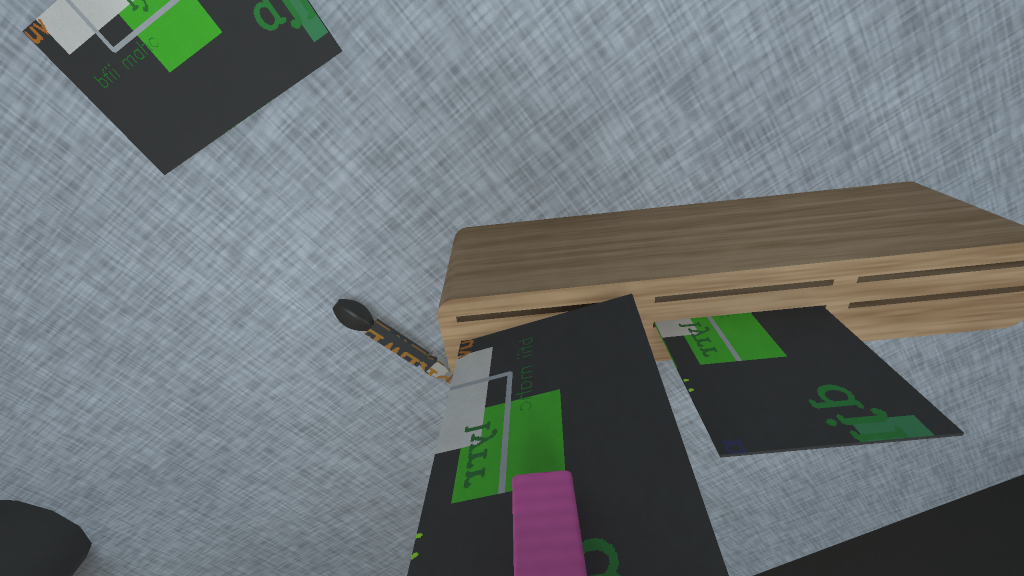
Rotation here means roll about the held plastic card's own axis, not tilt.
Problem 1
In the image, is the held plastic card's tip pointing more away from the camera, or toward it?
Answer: away

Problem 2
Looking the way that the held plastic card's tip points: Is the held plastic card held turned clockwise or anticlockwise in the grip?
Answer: anticlockwise

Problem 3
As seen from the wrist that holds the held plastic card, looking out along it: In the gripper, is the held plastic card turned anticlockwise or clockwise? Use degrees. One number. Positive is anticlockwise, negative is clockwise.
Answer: 15
